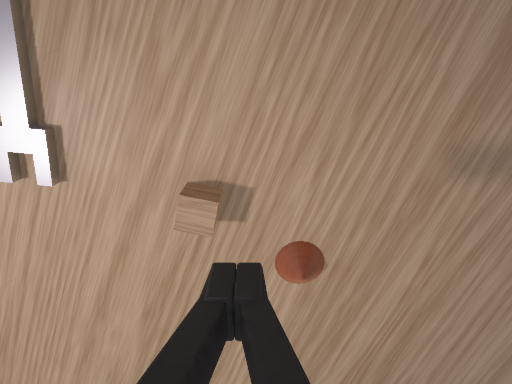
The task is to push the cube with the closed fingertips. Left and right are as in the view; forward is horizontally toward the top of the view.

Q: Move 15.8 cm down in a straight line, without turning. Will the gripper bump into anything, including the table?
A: Yes
